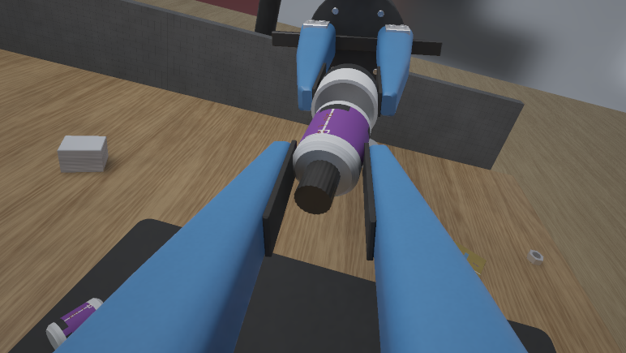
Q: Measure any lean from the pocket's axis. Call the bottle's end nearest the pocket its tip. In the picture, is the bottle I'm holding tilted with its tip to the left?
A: No

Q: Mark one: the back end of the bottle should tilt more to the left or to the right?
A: right

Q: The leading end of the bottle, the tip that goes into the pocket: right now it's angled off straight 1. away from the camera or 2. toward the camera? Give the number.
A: 2

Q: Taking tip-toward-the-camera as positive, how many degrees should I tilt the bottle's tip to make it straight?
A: -7 degrees

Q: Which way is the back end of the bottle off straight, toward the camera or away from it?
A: Away from the camera, by 7°.

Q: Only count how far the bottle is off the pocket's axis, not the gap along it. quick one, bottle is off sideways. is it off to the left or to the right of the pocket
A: to the right
